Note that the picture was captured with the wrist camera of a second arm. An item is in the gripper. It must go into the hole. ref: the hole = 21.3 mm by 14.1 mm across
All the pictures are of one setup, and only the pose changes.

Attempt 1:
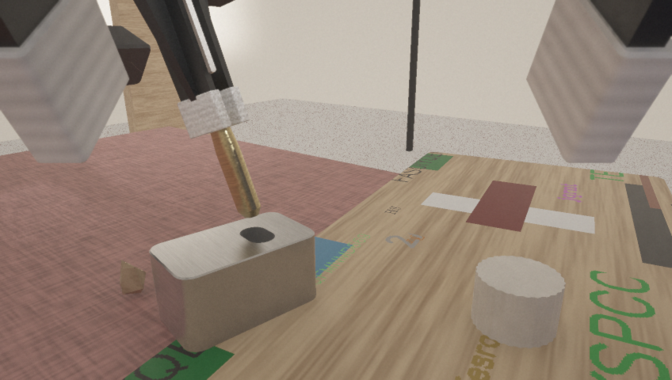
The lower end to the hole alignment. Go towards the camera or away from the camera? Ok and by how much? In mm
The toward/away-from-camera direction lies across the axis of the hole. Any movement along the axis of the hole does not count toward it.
towards, 6.0 mm
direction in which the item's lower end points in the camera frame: [0.30, 0.93, 0.20]

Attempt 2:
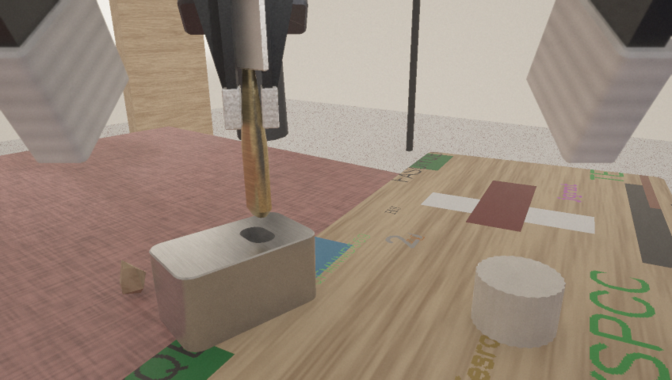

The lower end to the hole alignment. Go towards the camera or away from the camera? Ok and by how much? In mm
towards, 3.1 mm
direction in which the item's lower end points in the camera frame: [0.01, 0.94, 0.33]

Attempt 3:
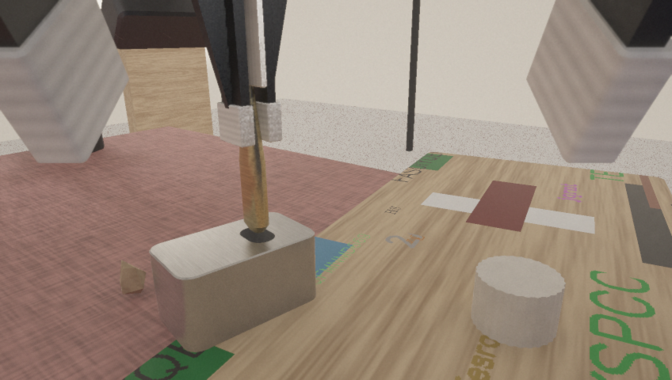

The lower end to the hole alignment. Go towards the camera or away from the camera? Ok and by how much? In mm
0.0 mm
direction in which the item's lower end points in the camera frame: [0.01, 0.94, 0.33]

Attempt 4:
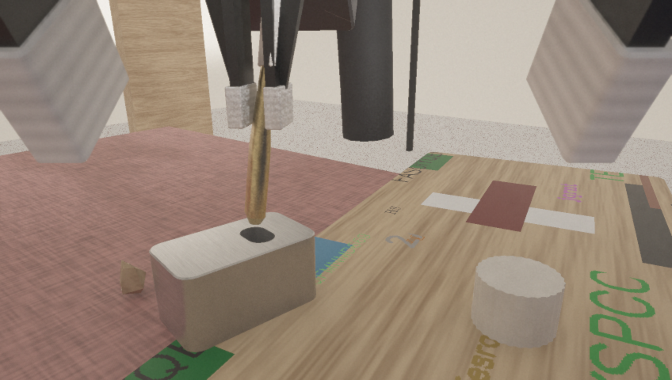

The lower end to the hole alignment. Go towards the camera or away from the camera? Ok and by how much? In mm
away, 11.3 mm
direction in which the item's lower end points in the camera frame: [-0.11, 0.97, 0.23]
